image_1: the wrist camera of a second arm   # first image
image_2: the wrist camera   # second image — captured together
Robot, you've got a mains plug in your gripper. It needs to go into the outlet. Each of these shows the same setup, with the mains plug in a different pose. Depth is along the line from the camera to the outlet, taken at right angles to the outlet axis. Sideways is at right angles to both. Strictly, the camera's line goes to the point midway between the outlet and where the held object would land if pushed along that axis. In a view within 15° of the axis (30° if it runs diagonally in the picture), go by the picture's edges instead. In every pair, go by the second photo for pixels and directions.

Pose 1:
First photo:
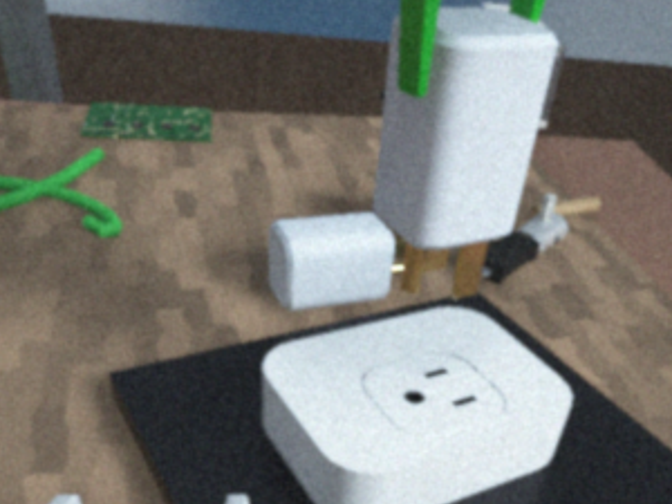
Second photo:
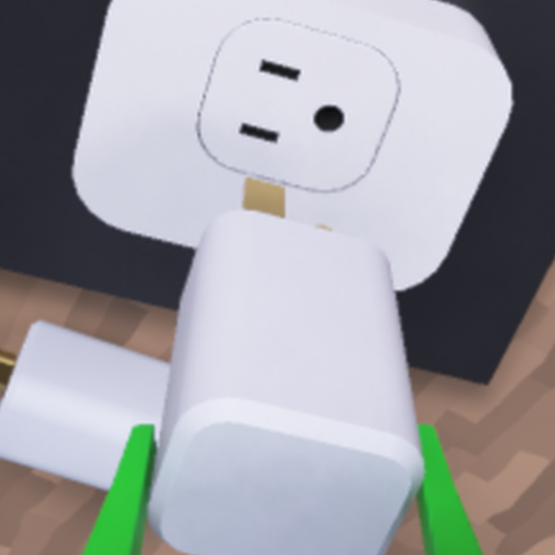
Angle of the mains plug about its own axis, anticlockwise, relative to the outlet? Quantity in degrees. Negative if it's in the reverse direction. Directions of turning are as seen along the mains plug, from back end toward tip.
0
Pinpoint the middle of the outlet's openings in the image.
(297, 110)
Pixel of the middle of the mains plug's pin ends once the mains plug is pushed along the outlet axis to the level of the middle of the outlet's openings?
(284, 150)

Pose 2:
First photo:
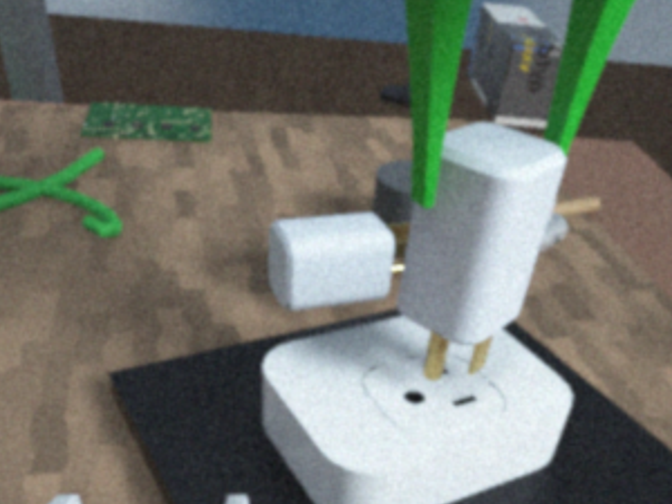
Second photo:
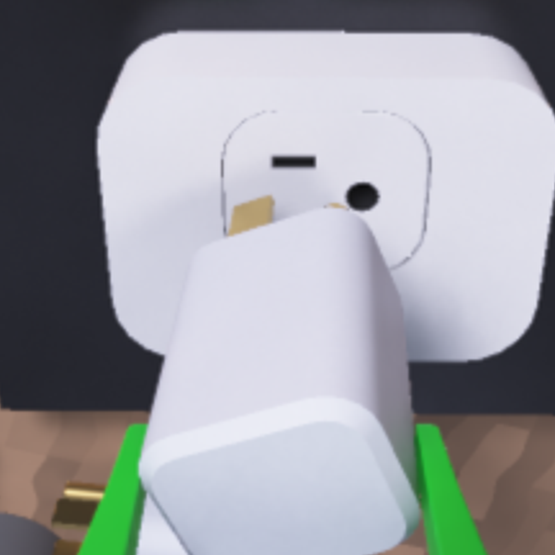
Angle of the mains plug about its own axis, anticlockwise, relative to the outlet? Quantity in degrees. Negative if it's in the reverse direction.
+23
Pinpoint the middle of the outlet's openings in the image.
(325, 196)
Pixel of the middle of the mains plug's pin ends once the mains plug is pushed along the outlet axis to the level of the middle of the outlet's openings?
(300, 209)

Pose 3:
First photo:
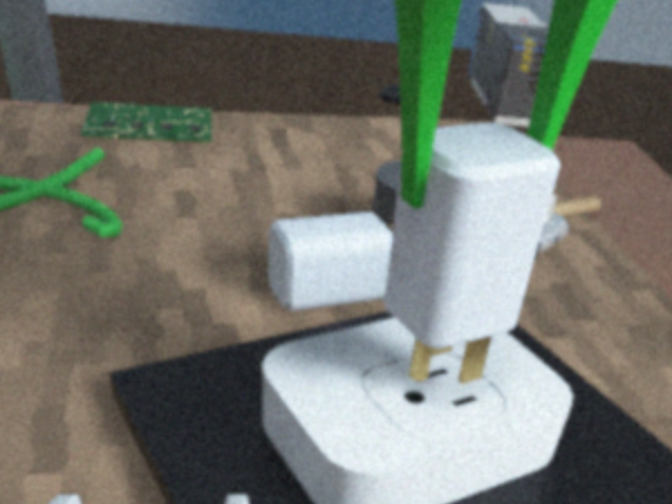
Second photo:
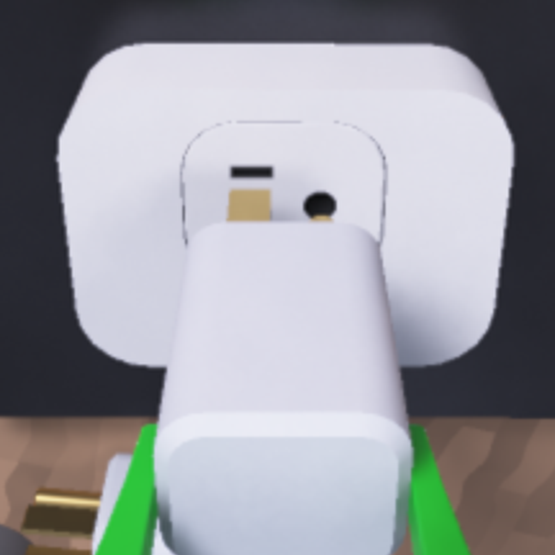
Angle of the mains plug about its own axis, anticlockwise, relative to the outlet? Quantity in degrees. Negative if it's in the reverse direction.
0
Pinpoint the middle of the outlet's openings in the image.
(283, 205)
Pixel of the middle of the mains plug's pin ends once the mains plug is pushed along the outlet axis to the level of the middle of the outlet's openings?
(283, 205)

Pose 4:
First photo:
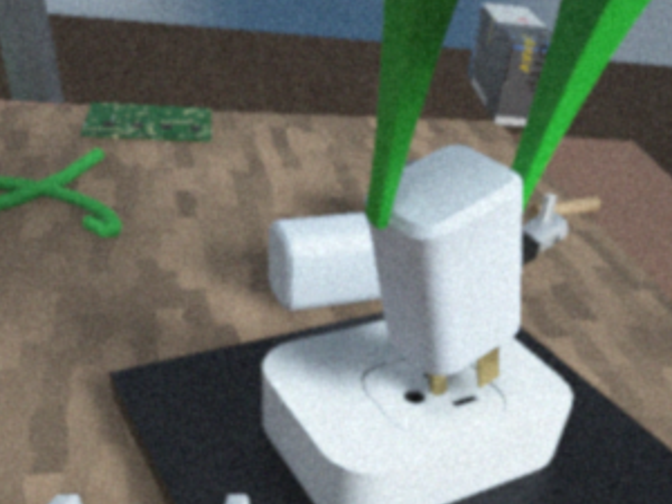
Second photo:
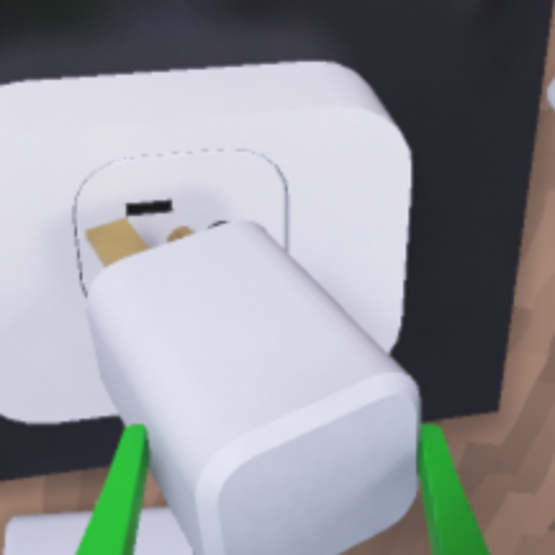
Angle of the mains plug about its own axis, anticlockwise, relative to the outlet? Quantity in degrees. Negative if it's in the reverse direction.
+5
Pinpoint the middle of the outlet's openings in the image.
(184, 239)
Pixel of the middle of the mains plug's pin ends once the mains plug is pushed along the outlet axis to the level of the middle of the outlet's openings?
(143, 242)

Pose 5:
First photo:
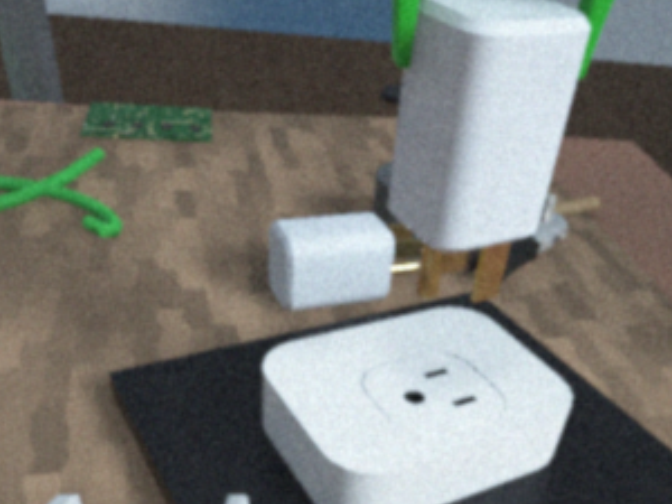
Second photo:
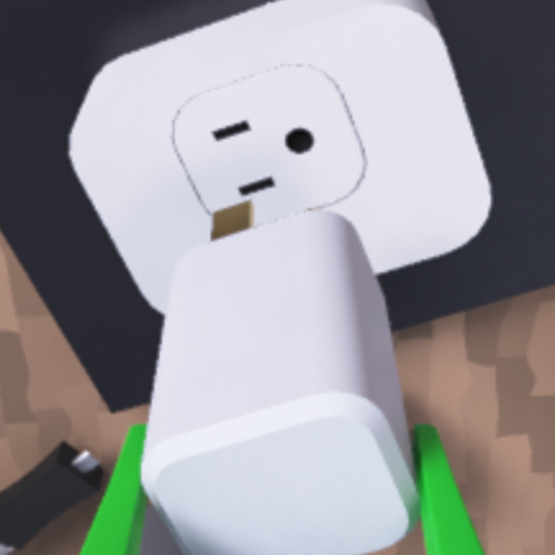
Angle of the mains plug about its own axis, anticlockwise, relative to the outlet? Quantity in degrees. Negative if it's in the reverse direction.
0
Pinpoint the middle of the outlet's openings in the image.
(269, 150)
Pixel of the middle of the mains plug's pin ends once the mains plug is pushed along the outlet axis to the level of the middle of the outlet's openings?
(280, 141)

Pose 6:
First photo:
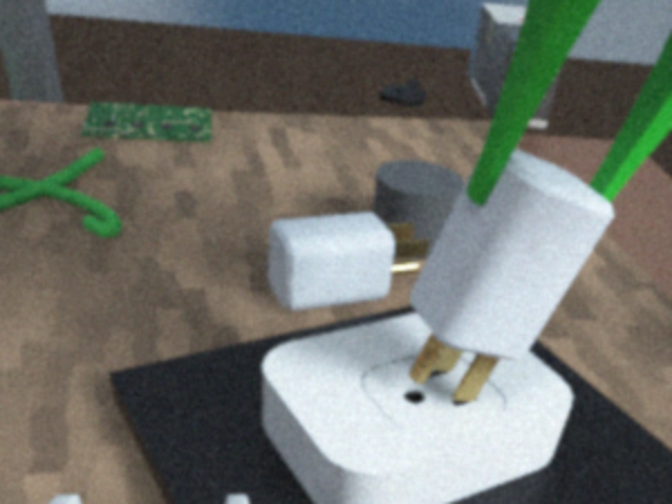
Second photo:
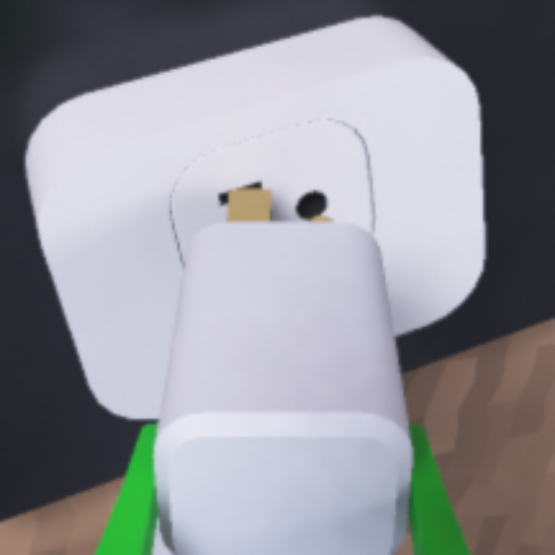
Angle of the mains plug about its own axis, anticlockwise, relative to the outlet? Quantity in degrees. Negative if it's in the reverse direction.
-9
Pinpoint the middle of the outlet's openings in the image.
(277, 216)
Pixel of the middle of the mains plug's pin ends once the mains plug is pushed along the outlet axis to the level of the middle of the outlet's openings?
(278, 217)
